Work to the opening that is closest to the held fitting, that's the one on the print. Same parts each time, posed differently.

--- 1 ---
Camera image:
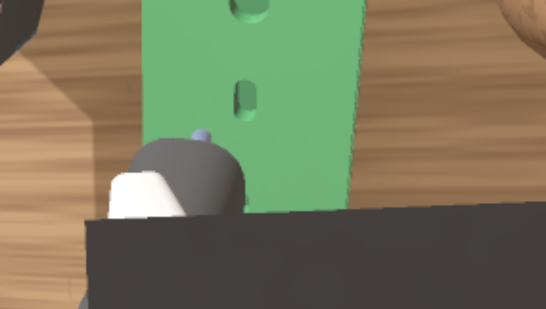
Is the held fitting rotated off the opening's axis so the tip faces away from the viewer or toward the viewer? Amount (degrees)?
Away, 5°
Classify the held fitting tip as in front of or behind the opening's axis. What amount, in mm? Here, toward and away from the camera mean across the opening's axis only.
In front, 2.5 mm
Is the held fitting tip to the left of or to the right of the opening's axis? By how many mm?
Left, 2.9 mm
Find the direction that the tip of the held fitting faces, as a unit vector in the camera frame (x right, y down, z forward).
[0.27, -0.30, 0.91]

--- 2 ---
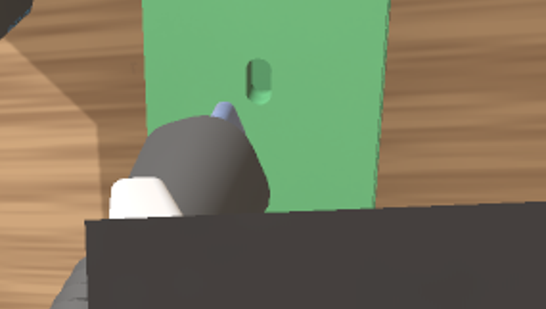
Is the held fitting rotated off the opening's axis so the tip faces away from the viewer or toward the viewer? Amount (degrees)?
0°
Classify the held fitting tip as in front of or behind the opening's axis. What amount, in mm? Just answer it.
Behind, 0.4 mm
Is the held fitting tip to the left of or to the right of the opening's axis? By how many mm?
Left, 1.4 mm
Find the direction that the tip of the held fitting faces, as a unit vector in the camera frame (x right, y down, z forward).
[0.37, -0.38, 0.84]

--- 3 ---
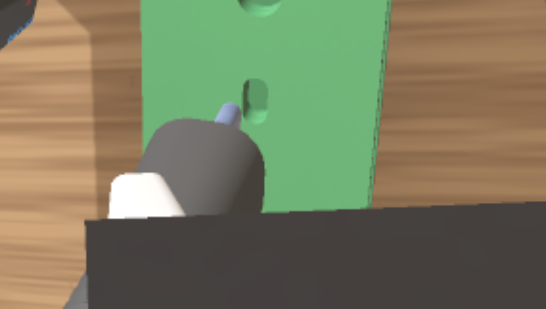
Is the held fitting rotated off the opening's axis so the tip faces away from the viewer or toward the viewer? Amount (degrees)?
0°
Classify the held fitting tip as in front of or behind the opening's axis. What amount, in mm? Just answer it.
In front, 1.9 mm
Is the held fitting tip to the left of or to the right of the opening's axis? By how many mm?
Left, 1.7 mm
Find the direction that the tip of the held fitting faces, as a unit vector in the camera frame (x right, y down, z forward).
[0.37, -0.38, 0.84]

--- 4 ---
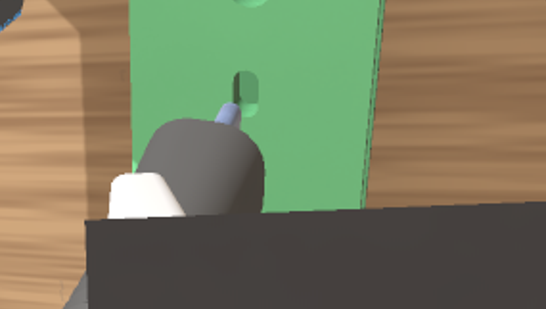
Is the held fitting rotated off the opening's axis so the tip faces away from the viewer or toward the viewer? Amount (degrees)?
0°
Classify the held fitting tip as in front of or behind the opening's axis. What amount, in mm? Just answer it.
0.0 mm
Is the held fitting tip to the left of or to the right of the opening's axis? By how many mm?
0.0 mm
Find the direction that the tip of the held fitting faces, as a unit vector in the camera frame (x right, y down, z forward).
[0.37, -0.38, 0.84]

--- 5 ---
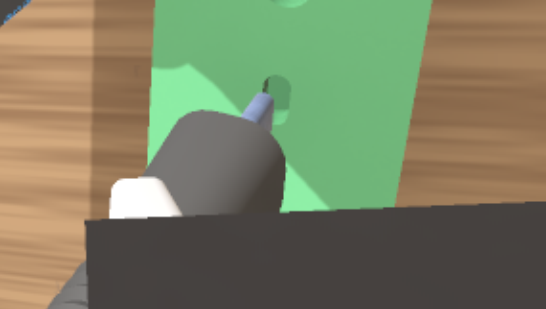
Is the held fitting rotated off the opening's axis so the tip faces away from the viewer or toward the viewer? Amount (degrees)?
Toward, 5°
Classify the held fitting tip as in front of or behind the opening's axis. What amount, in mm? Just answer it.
Behind, 1.0 mm
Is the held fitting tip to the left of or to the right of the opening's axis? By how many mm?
Left, 0.8 mm
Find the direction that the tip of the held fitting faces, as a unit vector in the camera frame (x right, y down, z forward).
[0.48, -0.41, 0.77]

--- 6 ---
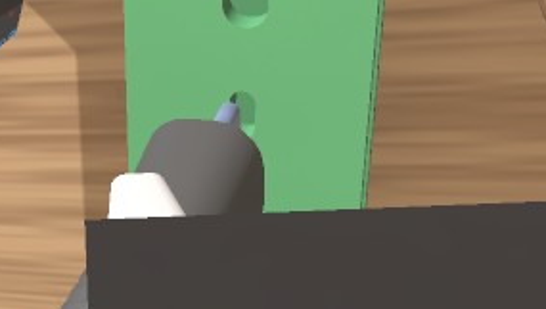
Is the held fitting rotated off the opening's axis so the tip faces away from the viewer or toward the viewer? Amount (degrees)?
0°
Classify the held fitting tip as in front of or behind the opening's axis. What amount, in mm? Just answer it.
In front, 2.1 mm
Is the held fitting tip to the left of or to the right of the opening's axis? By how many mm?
Left, 0.9 mm
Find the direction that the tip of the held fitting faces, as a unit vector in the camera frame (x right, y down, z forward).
[0.37, -0.38, 0.84]
